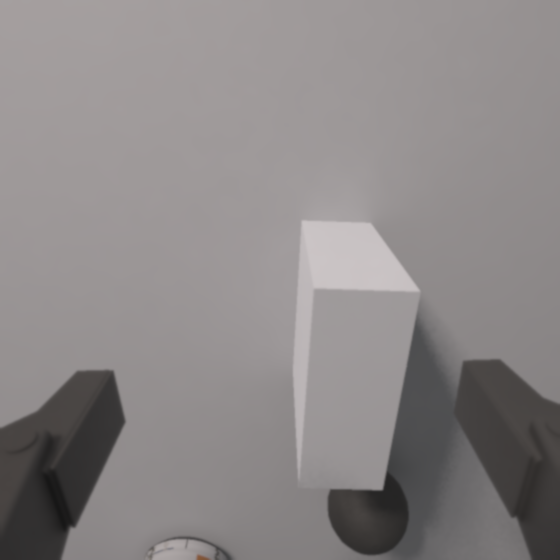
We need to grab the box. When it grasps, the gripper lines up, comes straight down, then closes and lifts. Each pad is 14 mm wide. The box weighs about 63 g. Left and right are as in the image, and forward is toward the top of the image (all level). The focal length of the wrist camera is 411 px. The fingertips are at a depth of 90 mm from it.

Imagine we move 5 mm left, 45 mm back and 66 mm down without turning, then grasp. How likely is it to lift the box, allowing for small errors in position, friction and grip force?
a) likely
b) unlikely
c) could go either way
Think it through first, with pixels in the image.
Open fingertips: [182, 377] and [362, 372]
Their height above the table: 62 mm
Way in: a finger hits the box at [373, 387].
Answer: b
